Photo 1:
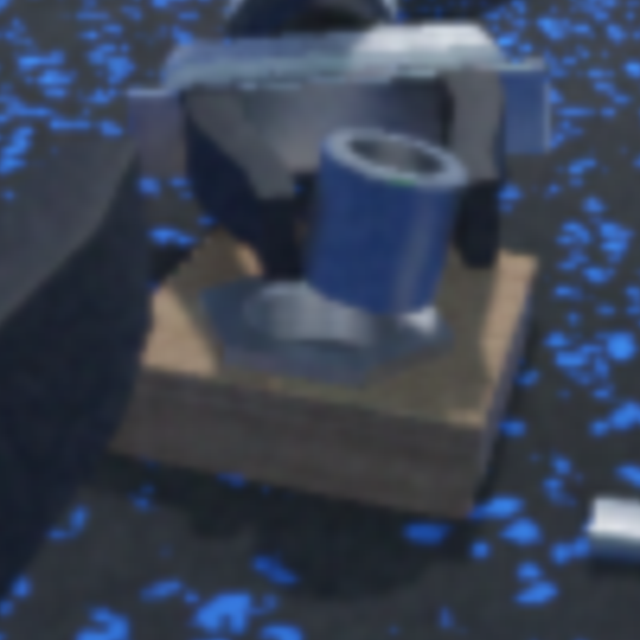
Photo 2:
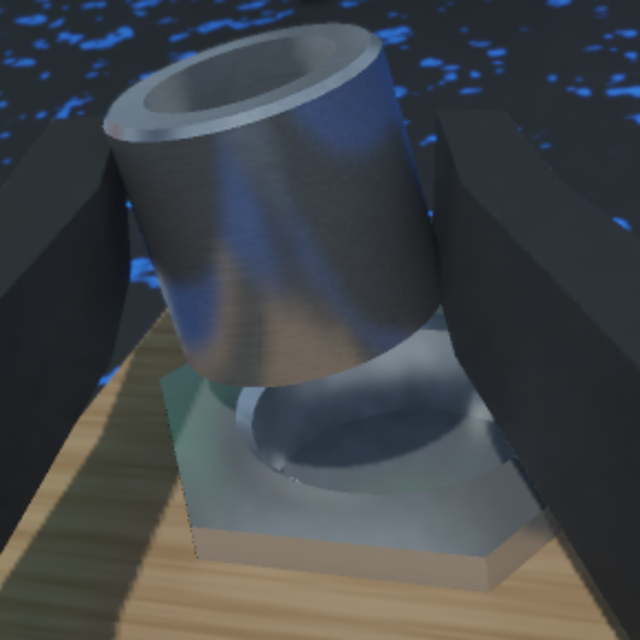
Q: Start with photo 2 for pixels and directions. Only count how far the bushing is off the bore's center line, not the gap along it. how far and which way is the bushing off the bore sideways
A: 7.4 mm left
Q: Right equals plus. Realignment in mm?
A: 7.4 mm
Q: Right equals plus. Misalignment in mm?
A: -7.4 mm
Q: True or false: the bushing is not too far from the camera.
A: False
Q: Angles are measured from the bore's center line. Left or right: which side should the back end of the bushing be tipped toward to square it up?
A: Right
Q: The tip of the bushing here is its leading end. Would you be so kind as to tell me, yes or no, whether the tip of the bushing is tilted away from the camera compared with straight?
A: No
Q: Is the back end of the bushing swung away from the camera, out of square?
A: Yes
